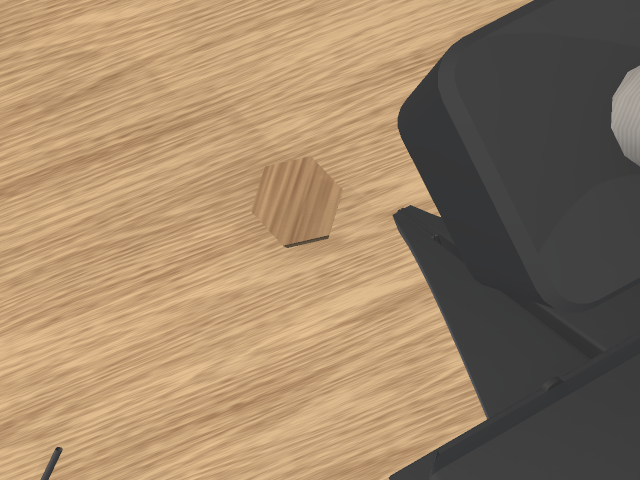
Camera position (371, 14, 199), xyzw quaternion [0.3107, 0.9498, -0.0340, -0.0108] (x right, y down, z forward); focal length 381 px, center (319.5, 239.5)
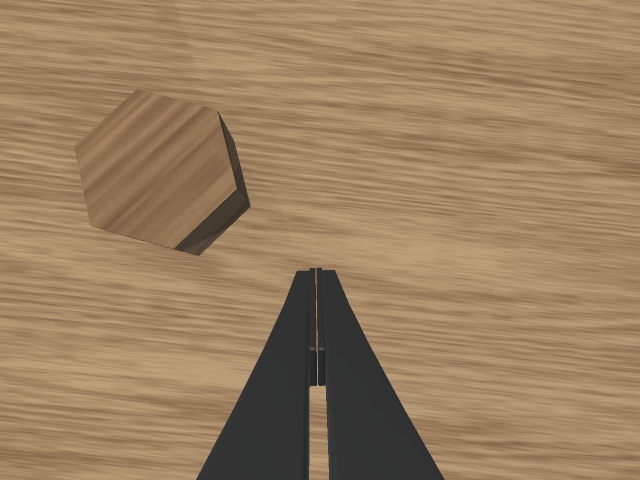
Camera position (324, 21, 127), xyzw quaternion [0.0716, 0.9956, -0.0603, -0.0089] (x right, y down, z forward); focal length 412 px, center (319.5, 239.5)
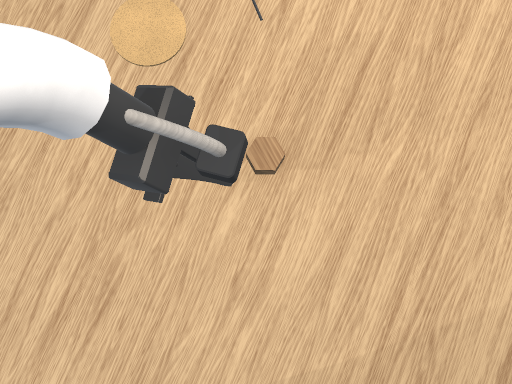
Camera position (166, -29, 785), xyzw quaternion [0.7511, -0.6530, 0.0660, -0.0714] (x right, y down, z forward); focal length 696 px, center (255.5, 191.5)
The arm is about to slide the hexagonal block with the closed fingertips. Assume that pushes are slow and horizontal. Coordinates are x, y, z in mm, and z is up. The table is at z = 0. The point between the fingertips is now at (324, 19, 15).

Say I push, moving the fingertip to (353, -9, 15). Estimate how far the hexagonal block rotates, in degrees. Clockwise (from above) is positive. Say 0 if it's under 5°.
0

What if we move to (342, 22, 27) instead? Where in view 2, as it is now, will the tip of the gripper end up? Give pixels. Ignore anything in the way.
(243, 306)

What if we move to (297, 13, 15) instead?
(411, 250)
